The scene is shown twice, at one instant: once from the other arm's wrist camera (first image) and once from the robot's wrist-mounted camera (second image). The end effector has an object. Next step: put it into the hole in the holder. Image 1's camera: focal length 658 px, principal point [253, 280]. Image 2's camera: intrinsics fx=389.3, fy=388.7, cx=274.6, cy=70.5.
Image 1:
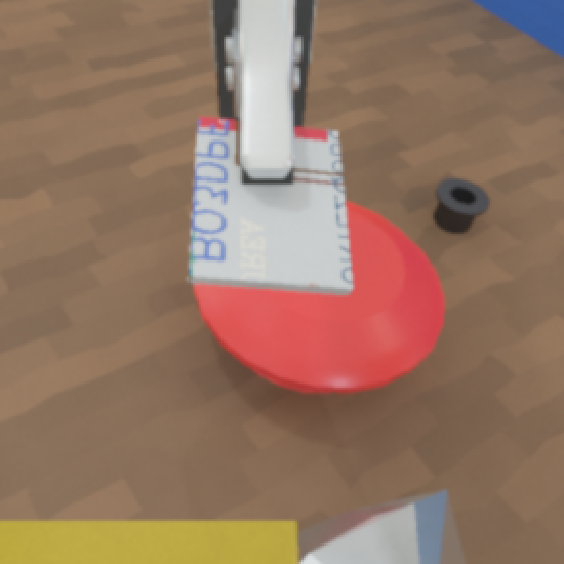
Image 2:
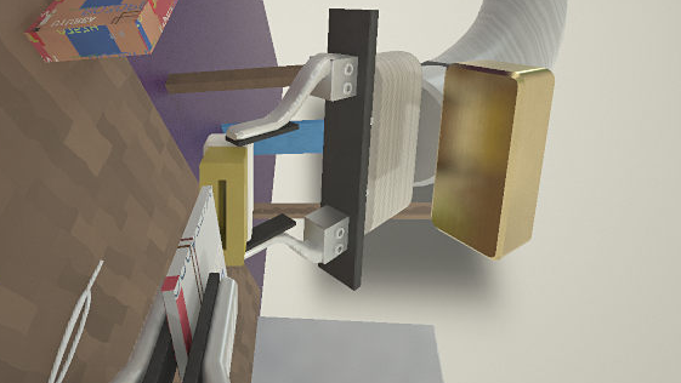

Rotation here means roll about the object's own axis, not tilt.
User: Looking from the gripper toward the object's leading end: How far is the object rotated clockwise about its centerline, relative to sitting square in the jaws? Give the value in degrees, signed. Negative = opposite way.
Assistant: -9

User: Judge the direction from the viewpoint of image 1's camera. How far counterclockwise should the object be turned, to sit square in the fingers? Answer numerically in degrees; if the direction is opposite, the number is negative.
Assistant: 9

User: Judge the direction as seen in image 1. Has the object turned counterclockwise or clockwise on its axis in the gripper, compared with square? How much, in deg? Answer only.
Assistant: Clockwise, 9°

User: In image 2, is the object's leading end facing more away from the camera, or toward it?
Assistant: Away

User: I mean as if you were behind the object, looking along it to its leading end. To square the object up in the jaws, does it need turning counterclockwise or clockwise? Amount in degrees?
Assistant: Clockwise, 9°
